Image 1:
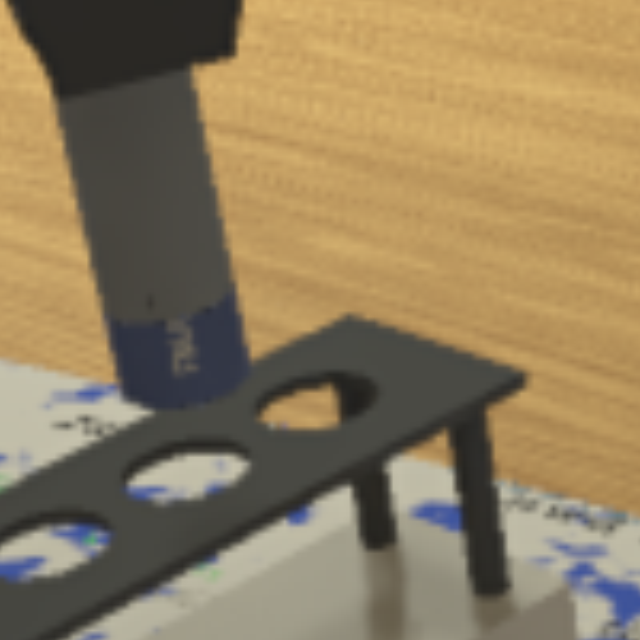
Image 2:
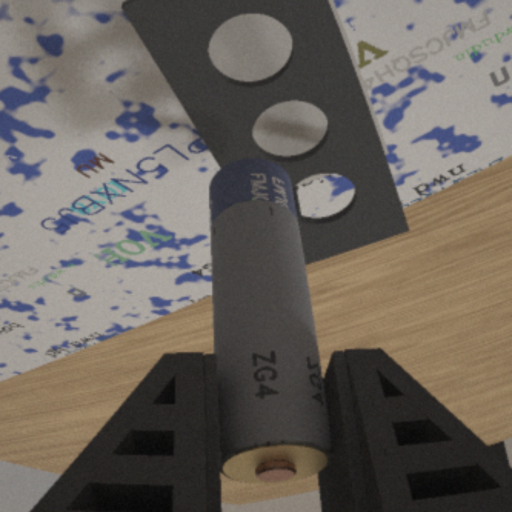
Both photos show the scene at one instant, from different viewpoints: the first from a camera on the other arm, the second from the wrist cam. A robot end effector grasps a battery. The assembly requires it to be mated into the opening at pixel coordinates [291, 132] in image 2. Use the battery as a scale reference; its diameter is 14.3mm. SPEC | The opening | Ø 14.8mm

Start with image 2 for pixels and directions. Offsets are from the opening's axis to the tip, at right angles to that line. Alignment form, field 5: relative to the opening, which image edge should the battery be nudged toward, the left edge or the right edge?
Right edge
